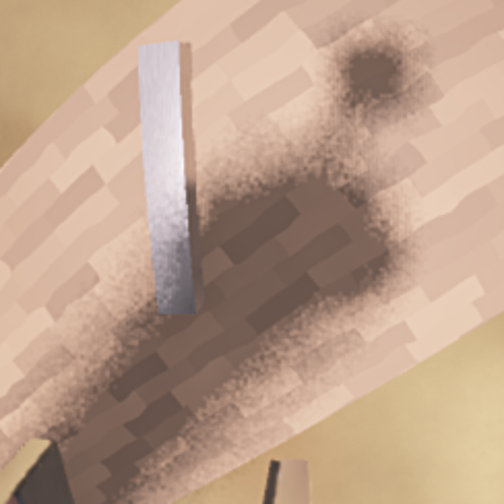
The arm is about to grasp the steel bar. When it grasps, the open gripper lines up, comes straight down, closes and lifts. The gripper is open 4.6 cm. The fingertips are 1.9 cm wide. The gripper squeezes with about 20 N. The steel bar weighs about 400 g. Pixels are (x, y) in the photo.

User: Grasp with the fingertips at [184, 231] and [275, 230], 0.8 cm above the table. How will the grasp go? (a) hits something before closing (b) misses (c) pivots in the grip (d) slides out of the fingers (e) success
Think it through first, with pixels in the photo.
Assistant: Way in: a finger hits the steel bar at [177, 254].
Answer: a
